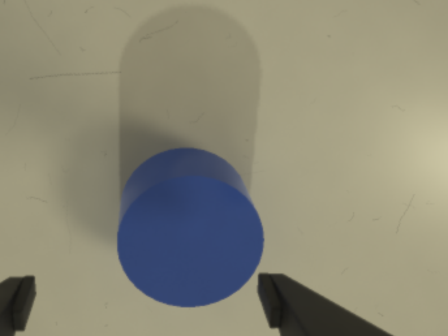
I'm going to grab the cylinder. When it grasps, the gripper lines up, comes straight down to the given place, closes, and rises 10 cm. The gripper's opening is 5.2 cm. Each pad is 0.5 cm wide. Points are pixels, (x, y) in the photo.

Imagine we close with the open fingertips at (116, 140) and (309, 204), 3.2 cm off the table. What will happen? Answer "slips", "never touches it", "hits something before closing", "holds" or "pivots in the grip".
never touches it
